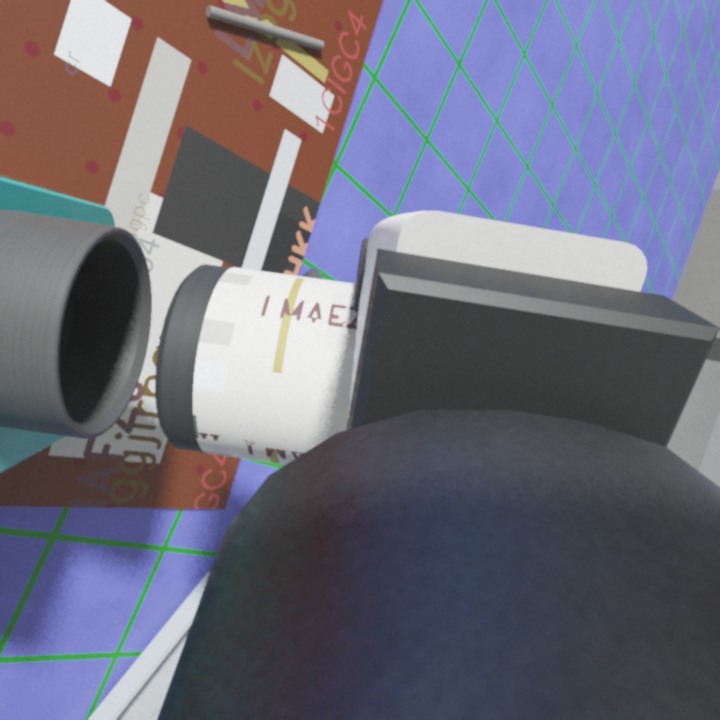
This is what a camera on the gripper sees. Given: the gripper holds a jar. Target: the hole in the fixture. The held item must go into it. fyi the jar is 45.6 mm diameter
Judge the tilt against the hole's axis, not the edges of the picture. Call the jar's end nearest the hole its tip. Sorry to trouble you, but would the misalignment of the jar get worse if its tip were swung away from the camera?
Yes
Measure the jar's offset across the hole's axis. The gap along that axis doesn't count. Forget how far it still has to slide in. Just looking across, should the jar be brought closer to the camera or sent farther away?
farther away
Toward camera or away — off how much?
4 mm toward the camera.
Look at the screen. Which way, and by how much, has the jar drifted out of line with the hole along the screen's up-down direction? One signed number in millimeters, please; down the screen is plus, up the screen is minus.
+2 mm
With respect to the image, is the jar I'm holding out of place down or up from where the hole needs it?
down
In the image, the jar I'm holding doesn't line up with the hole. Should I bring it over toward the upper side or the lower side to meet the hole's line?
upper
